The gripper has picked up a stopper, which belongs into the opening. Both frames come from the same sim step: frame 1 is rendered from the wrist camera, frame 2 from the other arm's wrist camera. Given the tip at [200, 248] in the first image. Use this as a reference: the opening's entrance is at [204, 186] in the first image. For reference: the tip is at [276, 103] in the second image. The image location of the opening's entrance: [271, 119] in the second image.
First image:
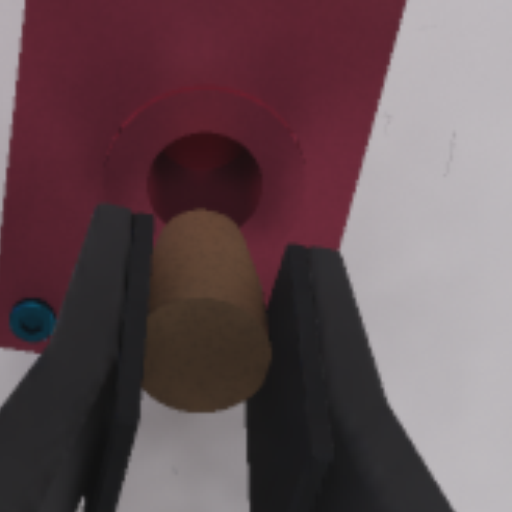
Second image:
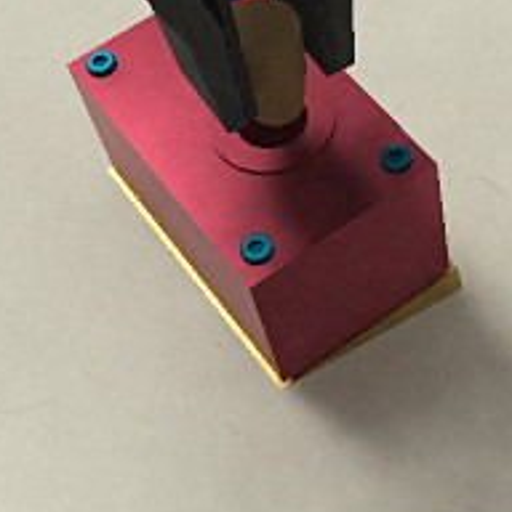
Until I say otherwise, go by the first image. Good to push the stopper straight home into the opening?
Not yet. Tilt the stopper's tail end 3.6 degrees toward the viewer, pivoting on its tip. Shift the stopper 0.7 mm to the right and 4.0 mm toward the viewer. Then push it straight in.
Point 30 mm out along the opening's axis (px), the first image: [208, 306]
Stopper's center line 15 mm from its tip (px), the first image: [200, 319]
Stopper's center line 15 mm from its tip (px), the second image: [265, 54]
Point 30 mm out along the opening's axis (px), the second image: [243, 15]
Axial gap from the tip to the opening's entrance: 8.9 mm
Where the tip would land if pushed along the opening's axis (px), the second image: [284, 131]
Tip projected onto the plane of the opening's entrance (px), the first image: [200, 216]
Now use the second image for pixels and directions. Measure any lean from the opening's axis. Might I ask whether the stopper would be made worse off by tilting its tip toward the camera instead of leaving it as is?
No
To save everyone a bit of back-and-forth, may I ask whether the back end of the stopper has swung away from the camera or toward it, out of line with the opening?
Toward
